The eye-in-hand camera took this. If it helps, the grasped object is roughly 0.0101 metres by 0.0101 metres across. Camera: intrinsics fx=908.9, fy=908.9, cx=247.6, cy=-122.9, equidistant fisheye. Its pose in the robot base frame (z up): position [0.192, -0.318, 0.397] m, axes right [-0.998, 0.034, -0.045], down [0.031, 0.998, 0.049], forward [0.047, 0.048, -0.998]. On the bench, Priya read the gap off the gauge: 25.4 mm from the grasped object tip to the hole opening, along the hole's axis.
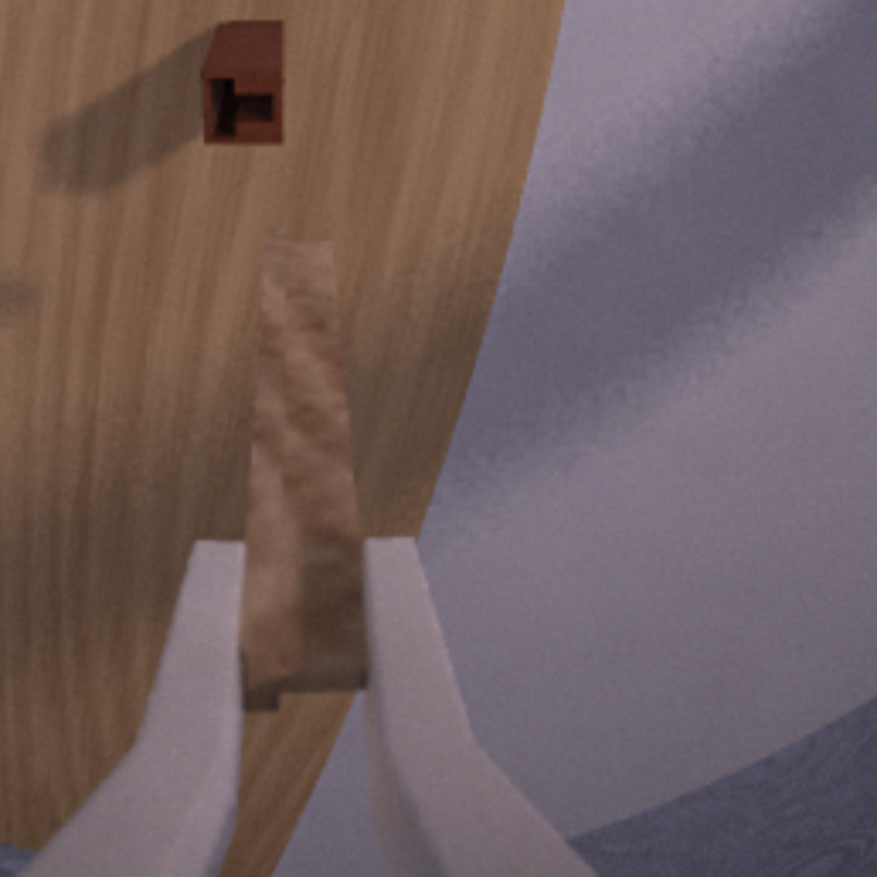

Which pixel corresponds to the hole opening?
(242, 108)
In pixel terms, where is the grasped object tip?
(299, 251)
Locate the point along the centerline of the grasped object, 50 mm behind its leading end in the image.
(302, 438)
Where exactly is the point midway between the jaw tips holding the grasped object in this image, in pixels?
(303, 591)
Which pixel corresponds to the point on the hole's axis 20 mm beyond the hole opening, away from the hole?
(235, 144)
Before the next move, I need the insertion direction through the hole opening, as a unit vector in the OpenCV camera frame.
[0.05, -0.05, 1.00]
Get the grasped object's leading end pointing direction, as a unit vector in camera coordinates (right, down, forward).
[0.05, -0.04, 1.00]
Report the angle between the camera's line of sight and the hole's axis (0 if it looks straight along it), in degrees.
18 degrees
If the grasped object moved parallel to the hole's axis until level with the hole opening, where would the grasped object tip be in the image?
(298, 191)
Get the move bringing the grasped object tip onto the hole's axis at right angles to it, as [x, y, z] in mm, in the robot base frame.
[9.9, -16.8, 0.0]
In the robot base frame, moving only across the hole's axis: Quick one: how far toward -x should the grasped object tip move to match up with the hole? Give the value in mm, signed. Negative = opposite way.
-9.9
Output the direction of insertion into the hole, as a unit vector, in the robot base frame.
[0.00, 0.00, -1.00]
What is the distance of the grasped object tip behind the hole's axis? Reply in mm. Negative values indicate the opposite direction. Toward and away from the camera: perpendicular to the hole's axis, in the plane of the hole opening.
15.9
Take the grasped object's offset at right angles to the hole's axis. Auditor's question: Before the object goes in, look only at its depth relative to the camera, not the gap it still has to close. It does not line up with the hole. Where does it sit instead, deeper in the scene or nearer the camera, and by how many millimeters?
Deeper in the scene, 15.9 mm
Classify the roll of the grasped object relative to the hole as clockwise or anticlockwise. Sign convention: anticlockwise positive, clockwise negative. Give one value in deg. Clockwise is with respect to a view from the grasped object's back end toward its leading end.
0
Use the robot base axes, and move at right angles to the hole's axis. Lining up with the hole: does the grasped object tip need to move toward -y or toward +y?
-y
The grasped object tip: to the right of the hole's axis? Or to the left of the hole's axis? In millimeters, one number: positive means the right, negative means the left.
11.3
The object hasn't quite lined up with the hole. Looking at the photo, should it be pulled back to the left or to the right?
It should be pulled back to the left.
